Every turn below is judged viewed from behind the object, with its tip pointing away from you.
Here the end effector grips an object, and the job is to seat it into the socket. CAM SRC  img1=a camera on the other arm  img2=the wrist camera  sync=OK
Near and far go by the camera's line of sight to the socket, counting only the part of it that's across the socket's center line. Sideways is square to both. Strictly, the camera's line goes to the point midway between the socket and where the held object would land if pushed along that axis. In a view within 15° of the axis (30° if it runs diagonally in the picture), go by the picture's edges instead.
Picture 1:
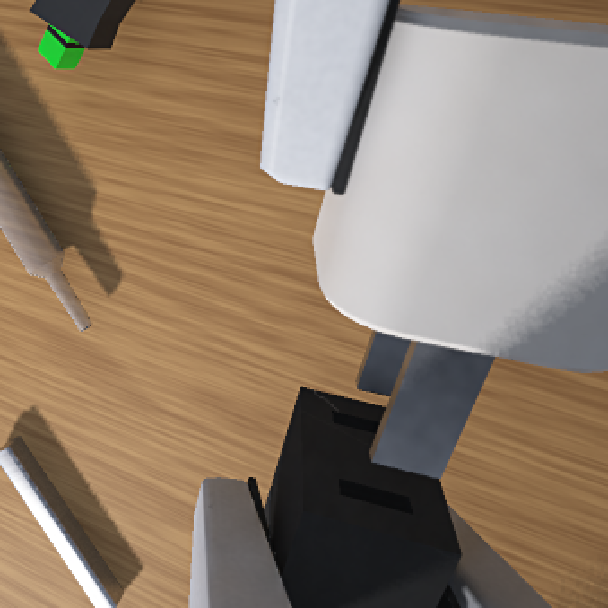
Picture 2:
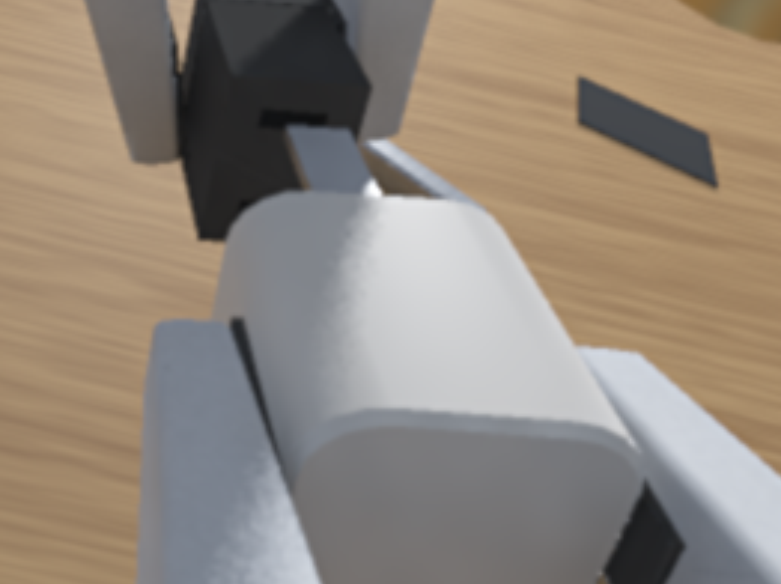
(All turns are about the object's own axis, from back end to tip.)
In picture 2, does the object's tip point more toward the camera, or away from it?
Away
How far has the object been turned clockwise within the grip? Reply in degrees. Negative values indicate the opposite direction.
0
